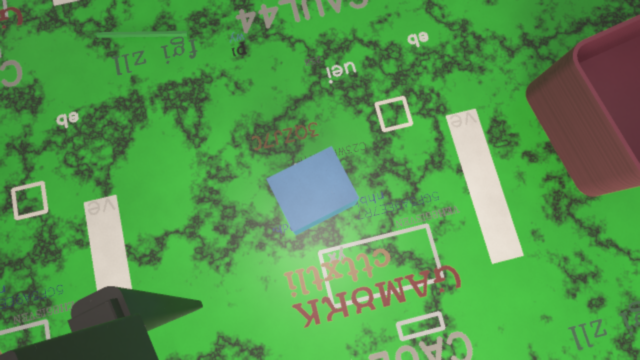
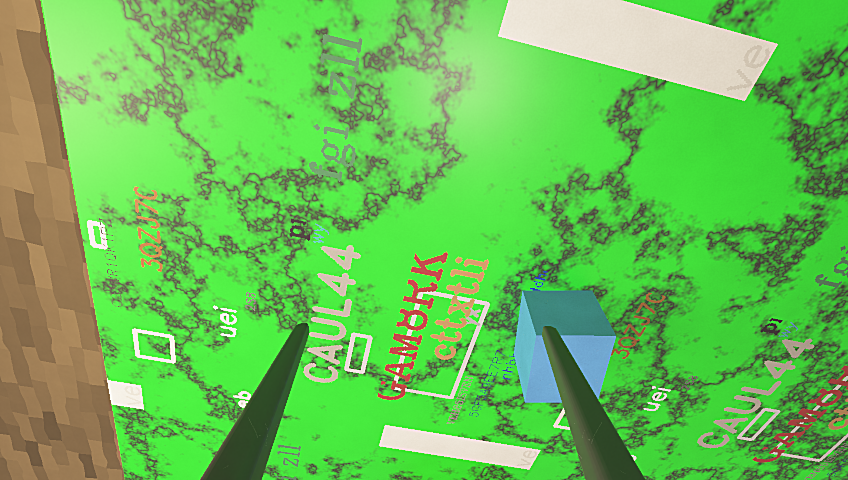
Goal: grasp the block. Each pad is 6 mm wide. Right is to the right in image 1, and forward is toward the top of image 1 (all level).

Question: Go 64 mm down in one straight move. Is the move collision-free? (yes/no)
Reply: yes
